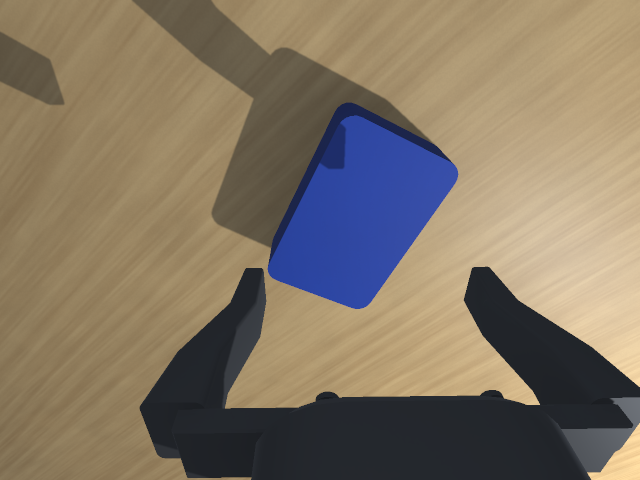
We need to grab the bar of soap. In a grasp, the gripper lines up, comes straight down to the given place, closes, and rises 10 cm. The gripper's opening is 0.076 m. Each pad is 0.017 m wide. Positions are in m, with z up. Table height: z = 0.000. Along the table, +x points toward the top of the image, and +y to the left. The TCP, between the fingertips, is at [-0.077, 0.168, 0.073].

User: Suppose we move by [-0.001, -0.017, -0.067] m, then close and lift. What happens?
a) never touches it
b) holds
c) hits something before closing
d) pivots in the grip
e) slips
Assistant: c
